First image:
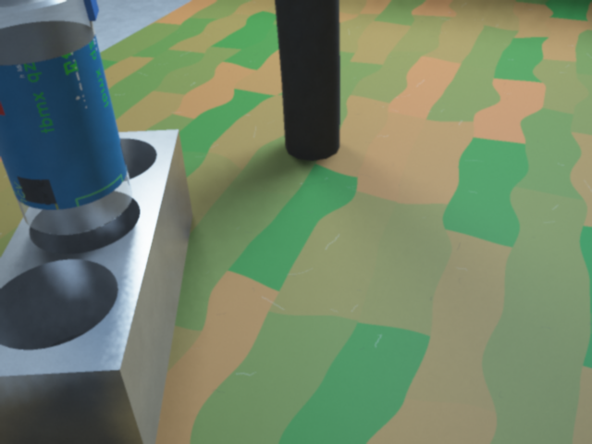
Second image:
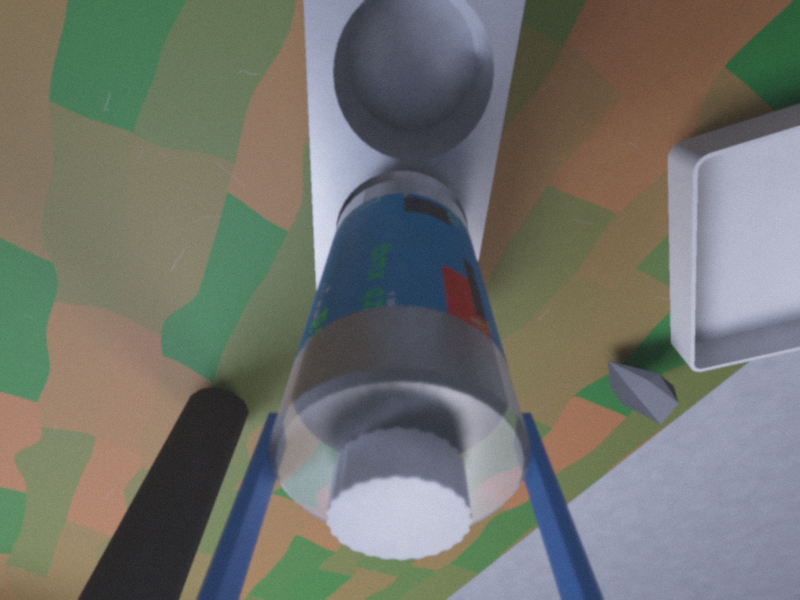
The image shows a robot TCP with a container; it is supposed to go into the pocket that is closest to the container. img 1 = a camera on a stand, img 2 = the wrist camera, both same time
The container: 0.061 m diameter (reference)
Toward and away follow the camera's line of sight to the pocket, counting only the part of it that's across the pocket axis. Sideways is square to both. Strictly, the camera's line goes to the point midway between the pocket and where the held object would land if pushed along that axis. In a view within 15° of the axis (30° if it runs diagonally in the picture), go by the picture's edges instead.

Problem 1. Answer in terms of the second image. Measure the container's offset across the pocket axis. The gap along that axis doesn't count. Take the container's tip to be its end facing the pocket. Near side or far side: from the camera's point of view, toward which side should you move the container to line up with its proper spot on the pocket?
Far side
